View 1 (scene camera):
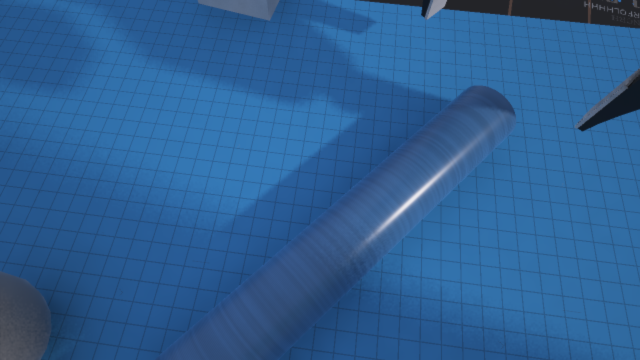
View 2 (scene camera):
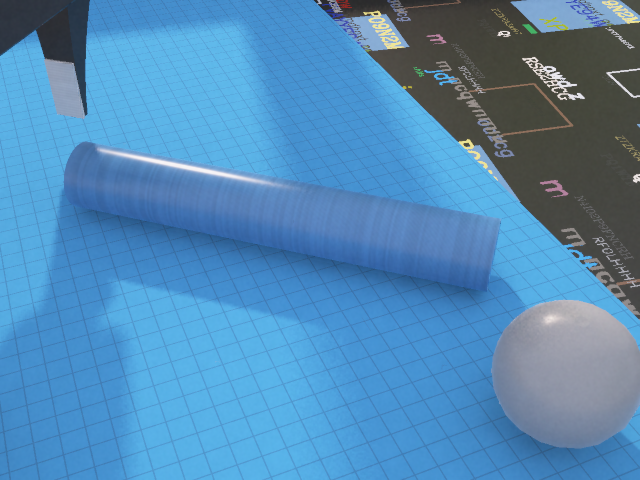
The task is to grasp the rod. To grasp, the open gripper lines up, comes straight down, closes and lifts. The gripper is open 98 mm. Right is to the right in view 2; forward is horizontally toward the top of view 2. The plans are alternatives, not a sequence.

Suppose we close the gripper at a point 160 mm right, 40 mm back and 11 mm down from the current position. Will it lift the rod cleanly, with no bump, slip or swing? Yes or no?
Yes

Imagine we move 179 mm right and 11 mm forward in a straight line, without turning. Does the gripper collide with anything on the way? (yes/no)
yes

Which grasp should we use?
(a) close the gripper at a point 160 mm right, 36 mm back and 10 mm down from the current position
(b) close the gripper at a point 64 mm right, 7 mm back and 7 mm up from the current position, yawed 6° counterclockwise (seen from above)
(a)
